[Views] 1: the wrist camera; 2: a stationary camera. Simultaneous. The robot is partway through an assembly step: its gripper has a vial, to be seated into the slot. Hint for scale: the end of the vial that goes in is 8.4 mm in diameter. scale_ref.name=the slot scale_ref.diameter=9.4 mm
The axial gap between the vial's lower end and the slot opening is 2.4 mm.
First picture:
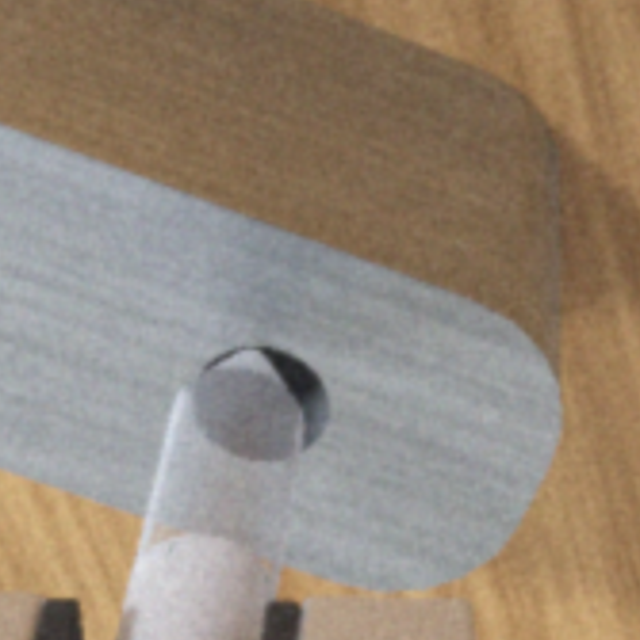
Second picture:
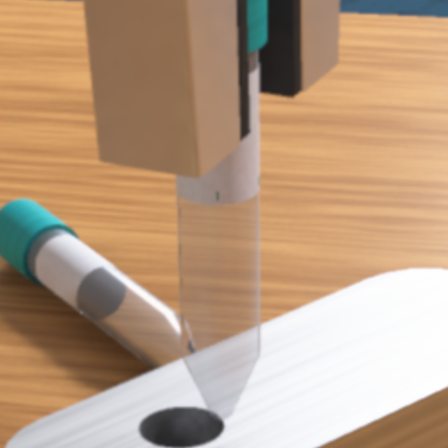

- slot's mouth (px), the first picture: (261, 404)
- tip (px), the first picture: (250, 363)
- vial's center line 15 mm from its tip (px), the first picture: (225, 487)
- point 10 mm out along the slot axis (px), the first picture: (246, 486)
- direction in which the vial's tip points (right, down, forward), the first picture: [0.00, -0.60, 0.80]
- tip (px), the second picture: (221, 415)
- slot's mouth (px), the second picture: (181, 427)
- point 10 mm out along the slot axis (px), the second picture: (177, 345)
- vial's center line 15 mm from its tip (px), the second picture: (219, 289)
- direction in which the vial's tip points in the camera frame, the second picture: [0.02, 0.85, 0.52]
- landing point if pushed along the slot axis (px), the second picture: (222, 435)
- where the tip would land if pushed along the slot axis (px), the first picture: (254, 344)
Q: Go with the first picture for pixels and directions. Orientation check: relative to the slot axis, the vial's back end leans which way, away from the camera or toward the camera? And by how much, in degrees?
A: 1 degree toward
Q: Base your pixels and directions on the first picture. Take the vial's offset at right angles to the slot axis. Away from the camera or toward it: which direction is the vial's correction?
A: Away from the camera.
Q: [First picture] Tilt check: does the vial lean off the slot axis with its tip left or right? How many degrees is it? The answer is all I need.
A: 1 degree right
